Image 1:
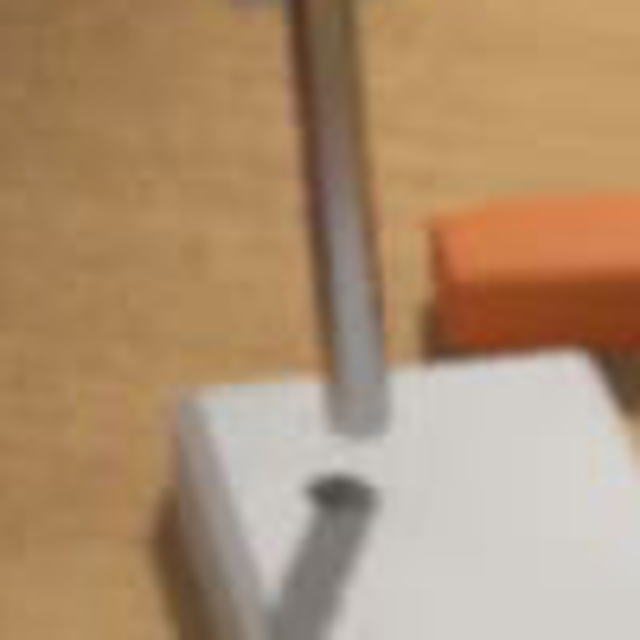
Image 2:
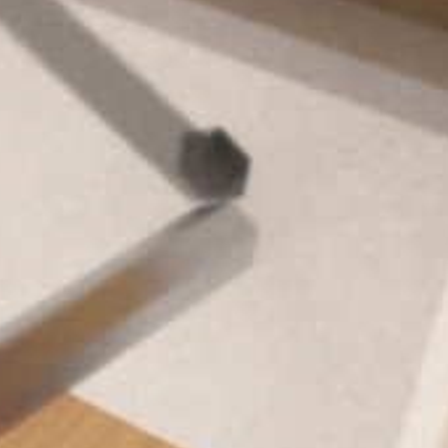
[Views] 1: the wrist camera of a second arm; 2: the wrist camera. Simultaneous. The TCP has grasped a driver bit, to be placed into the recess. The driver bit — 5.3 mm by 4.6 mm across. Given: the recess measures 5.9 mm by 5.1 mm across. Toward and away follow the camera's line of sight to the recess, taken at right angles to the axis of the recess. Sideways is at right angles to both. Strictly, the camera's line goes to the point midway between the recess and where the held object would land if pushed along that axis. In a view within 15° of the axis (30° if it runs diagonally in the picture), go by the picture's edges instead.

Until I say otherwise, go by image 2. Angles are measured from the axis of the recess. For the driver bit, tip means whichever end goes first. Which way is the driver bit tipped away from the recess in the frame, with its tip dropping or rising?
dropping

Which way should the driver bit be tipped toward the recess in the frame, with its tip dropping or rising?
rising

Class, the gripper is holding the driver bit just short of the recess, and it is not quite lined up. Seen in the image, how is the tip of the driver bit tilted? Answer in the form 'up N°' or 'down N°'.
down 3°

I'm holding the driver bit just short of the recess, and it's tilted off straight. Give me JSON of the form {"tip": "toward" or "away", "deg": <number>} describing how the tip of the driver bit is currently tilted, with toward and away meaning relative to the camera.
{"tip": "away", "deg": 4}

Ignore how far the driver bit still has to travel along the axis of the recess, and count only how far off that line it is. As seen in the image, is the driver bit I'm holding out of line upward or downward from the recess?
downward

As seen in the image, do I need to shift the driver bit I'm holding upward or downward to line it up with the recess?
upward
